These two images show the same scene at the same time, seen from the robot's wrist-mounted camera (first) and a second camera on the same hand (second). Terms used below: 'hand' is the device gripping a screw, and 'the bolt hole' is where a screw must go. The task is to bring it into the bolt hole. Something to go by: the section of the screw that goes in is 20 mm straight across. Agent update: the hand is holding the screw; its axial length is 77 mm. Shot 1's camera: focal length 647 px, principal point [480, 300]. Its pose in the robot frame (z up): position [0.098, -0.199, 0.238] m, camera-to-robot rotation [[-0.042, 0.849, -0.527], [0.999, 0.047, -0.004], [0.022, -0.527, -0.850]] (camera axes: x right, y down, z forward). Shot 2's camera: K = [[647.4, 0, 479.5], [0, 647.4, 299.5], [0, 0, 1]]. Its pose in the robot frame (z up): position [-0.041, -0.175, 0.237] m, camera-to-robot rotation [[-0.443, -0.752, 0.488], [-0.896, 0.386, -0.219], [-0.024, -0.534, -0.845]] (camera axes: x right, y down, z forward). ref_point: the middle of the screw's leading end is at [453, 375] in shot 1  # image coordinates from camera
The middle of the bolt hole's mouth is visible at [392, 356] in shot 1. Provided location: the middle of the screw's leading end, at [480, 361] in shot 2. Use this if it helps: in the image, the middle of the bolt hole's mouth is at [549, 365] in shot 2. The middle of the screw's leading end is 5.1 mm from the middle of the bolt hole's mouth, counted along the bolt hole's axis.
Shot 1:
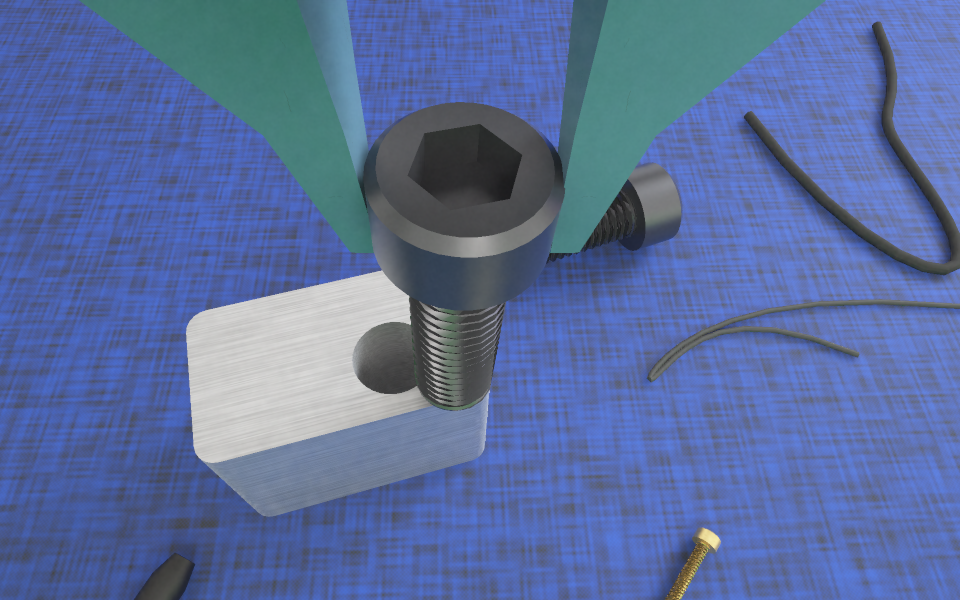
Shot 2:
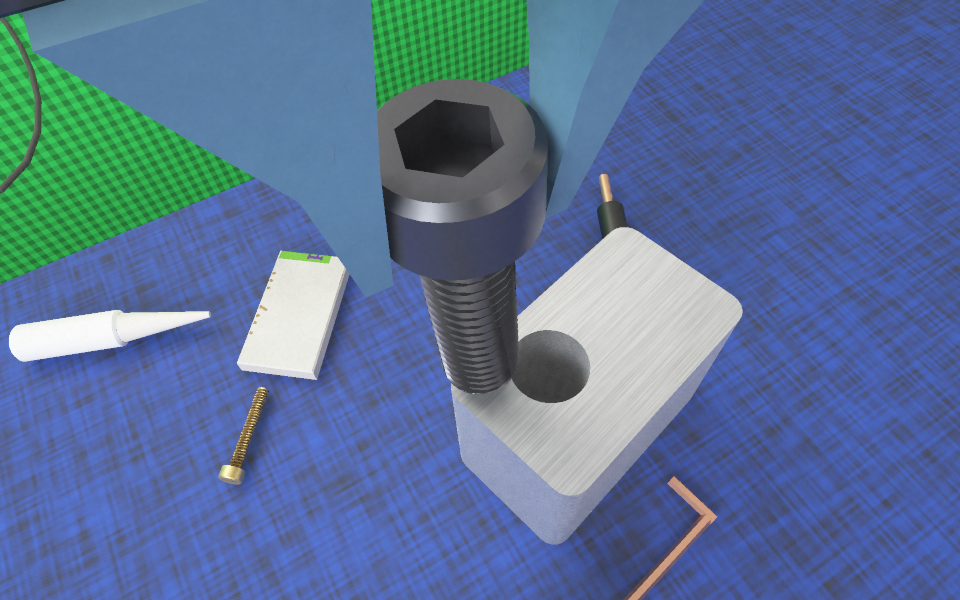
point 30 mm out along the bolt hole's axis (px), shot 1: [380, 296]
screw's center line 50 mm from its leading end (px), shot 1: [459, 265]
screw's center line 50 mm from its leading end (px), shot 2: [463, 243]
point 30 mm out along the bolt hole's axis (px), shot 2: [558, 305]
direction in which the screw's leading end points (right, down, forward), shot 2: [0.07, 0.53, 0.84]
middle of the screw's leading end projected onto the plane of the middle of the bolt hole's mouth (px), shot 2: [480, 369]
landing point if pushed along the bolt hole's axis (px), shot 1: [453, 384]
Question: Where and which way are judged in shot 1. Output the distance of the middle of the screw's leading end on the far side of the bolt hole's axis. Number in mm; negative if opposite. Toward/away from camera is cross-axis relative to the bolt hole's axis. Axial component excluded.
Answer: -10.2
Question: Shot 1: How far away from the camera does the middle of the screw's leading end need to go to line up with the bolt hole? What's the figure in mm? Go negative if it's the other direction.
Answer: +10.2
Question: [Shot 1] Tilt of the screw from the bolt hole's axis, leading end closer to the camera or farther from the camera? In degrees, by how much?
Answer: farther, 1.3°
